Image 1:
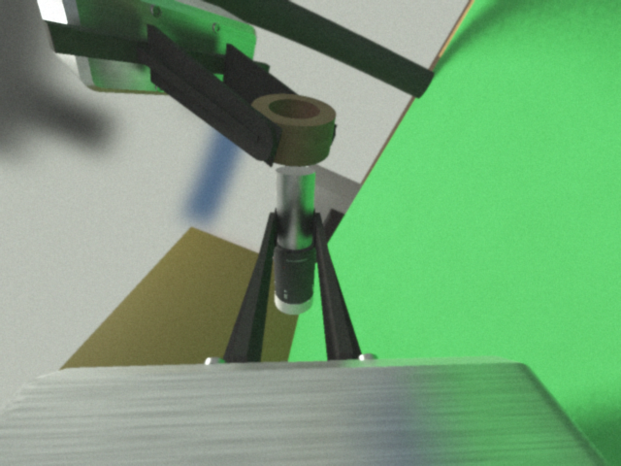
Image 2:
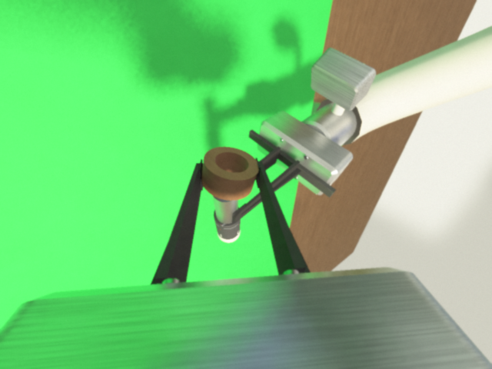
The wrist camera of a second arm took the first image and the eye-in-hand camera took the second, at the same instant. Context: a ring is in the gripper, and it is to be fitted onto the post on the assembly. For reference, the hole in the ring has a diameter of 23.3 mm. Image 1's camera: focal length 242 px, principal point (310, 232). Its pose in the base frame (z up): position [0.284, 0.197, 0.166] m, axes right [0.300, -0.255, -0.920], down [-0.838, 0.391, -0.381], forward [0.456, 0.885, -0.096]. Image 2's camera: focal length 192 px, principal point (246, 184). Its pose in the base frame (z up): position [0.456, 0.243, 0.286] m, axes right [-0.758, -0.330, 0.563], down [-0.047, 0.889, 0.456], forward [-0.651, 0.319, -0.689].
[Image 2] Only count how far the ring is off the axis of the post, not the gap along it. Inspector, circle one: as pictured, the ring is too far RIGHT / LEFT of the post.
Right
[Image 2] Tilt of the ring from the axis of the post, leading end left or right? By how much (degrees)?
12 degrees left
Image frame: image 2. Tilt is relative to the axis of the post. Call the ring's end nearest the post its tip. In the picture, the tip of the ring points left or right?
left
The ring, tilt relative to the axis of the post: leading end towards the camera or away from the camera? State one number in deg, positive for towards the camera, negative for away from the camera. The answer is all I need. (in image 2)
14
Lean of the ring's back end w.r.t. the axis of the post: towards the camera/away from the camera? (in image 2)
away
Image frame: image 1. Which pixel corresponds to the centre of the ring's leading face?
(292, 146)
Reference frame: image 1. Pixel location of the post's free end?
(295, 170)
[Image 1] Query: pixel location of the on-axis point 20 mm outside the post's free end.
(295, 129)
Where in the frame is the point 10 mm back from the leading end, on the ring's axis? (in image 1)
(293, 126)
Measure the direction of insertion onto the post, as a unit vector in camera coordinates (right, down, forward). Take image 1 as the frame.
[-0.04, 0.88, 0.47]
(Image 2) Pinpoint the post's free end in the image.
(225, 190)
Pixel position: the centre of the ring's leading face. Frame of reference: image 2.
(227, 181)
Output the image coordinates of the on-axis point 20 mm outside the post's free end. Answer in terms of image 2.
(223, 175)
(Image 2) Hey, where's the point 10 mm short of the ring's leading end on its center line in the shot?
(229, 171)
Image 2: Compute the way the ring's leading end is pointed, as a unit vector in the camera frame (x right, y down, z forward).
[-0.22, 0.73, 0.64]
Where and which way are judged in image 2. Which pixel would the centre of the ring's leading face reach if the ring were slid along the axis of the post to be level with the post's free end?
(228, 190)
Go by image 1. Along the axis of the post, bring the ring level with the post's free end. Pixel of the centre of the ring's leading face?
(292, 171)
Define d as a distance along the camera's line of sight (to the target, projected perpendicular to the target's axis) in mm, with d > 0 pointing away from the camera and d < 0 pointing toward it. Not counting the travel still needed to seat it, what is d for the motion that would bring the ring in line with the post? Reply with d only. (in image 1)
1.7
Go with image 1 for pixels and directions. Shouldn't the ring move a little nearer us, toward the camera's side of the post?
No
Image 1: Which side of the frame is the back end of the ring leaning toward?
Right
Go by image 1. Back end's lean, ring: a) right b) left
a
